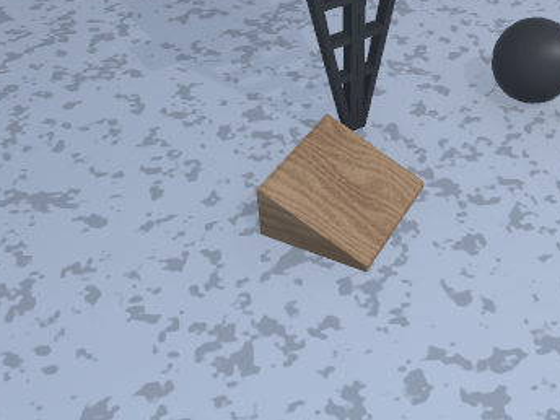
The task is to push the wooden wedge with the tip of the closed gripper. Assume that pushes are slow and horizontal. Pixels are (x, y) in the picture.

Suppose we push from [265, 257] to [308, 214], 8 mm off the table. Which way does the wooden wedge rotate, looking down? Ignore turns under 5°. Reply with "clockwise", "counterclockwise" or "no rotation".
no rotation
